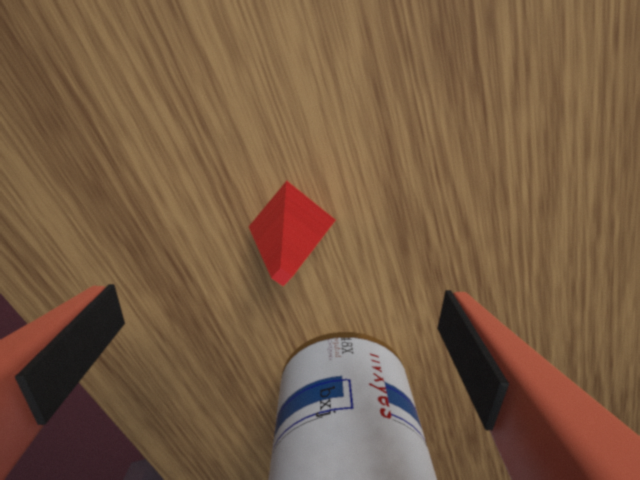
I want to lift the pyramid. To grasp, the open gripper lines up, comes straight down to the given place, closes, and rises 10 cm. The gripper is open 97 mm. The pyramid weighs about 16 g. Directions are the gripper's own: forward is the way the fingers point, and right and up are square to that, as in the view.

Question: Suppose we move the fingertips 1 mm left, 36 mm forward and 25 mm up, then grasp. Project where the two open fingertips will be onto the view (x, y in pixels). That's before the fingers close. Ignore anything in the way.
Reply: (153, 189) and (418, 194)

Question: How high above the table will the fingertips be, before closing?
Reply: 30 mm

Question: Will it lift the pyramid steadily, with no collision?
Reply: No.
